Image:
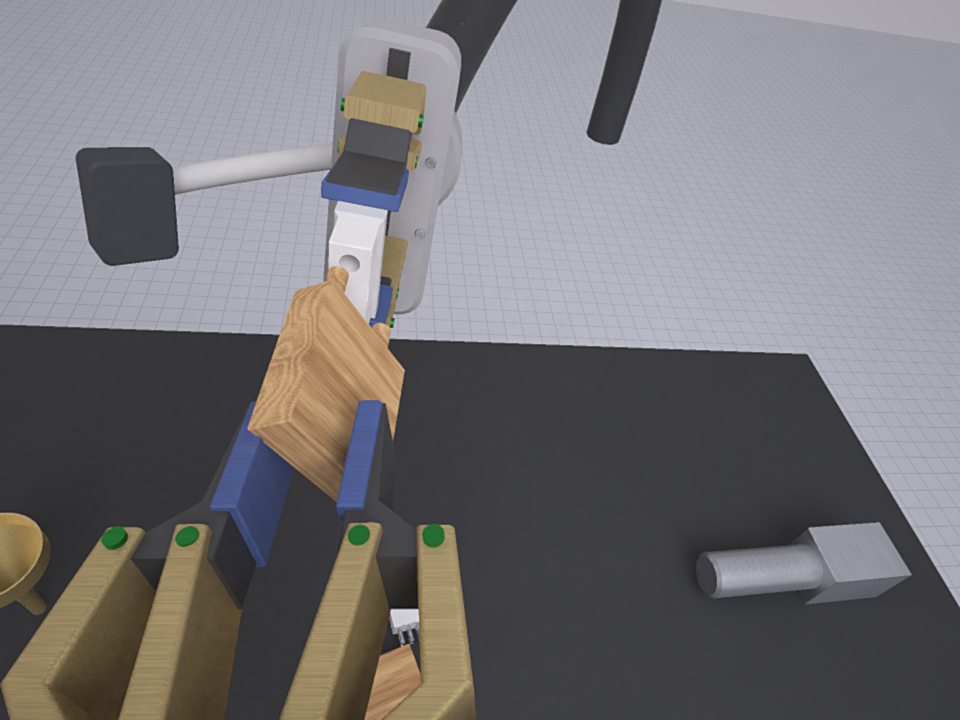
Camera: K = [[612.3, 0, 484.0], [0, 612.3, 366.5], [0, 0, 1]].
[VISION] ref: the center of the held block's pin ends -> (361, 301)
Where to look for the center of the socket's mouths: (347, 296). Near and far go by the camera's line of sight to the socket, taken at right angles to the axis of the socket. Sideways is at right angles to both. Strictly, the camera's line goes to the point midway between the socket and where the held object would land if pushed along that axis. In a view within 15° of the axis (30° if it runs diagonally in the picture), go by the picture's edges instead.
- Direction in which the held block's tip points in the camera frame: [0.04, -0.77, 0.64]
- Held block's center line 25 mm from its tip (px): (346, 361)
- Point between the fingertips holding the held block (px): (325, 433)
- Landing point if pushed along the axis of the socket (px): (363, 293)
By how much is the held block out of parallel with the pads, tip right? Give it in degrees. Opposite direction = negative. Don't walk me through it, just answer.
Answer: +2
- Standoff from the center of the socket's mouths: 4.5 mm
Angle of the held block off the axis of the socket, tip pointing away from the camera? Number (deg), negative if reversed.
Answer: -6
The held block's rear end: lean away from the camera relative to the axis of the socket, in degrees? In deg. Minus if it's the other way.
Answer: +6
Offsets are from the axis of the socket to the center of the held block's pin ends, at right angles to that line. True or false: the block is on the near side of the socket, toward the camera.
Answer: True
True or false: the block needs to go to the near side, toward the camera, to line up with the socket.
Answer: False
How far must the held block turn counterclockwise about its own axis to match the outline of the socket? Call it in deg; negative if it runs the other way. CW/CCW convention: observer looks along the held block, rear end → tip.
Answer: -34
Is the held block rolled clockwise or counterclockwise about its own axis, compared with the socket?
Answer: Counterclockwise
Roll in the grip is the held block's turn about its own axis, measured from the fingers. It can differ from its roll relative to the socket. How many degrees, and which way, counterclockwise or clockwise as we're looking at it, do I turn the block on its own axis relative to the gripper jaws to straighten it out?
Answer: 21 degrees clockwise
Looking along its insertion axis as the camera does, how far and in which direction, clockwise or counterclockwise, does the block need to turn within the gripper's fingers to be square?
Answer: It needs to turn 21° clockwise in the fingers.
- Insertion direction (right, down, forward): [0.03, -0.69, 0.72]
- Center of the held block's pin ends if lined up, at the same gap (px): (344, 304)
